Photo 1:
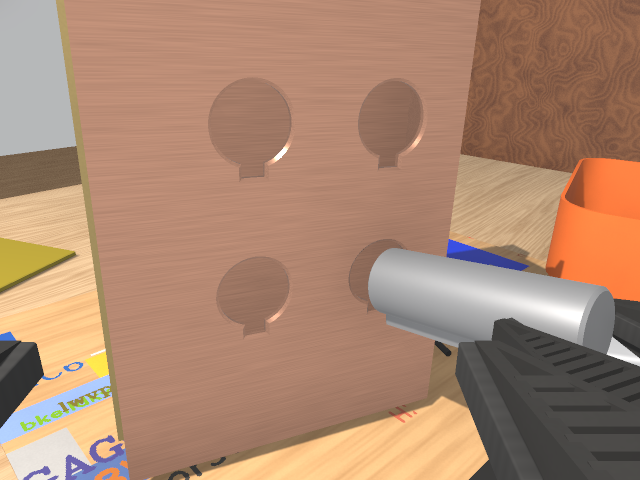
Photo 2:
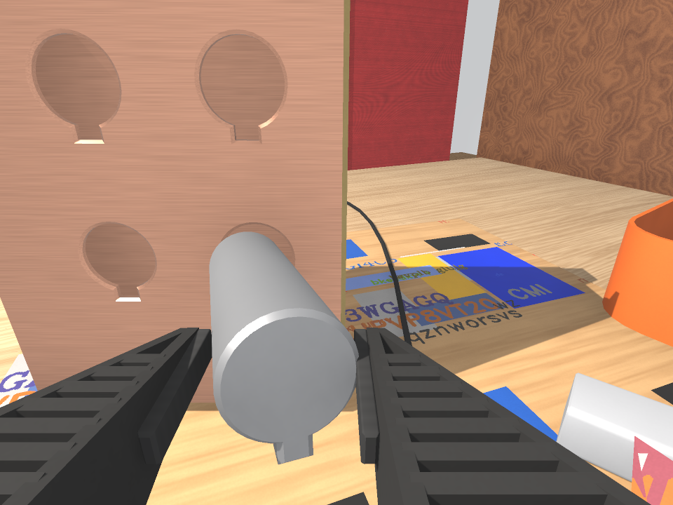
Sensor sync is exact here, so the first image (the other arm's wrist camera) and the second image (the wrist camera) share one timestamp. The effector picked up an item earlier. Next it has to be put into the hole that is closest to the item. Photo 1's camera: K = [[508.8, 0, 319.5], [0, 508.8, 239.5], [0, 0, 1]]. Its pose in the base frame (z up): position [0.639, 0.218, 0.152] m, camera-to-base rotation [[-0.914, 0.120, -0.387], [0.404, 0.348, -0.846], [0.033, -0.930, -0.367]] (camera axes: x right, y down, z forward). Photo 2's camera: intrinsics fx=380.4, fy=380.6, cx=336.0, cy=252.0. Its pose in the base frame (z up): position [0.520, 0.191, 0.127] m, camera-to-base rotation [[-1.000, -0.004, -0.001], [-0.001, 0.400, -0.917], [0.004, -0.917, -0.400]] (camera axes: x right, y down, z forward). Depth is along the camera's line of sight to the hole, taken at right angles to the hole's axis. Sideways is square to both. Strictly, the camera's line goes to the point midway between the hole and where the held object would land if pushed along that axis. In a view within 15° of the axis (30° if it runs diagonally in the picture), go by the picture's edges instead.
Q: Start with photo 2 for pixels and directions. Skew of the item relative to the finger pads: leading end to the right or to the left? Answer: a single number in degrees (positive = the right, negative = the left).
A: -18
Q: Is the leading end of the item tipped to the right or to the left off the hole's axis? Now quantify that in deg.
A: Left, 12°
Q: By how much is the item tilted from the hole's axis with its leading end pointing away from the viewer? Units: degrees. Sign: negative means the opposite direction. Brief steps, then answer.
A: Leading end at (247, 266)
50 mm back along its center line: (271, 329)
If it were straight, that would be at (194, 373)
The difference has a component of 58.3 px toward the viewer
At about 3.97 px/mm, that's 58.3 / 3.97 = 14.7 mm
Its rear end leans asin(14.7 / 50) = 17° that way, so its leading end points away from the viewer
Answer: 17
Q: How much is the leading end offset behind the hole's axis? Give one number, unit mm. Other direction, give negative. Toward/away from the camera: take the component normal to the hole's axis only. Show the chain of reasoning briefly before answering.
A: Photo 2: leading end at (247, 266), hole at (256, 258)
Photo 1: leading end at (388, 280), hole at (380, 272)
Let g be the gap along the axis, d the offset away from photo 2's camera, and s the offset to the right in photo 2
s ≈ -1.7 mm
In photo 2 it looks 3.6 mm out along the axis: 0.46 g + 0.89 d + 0.01 s = 3.6
In photo 1 it looks 3.8 mm out along the axis: 0.64 g + 0.18 d + 0.75 s = 3.8
Solving: g = 7.9 mm, d = 0.0 mm
Answer: 0.0
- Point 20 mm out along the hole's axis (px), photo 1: (410, 296)
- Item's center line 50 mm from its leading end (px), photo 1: (524, 313)
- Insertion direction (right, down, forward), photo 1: [-0.40, -0.35, 0.85]
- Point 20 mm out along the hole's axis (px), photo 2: (243, 286)
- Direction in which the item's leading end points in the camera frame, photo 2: [-0.32, -0.22, 0.92]
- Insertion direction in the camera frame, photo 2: [0.00, -0.40, 0.92]
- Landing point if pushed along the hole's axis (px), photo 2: (252, 256)
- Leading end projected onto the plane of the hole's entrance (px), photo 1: (377, 271)
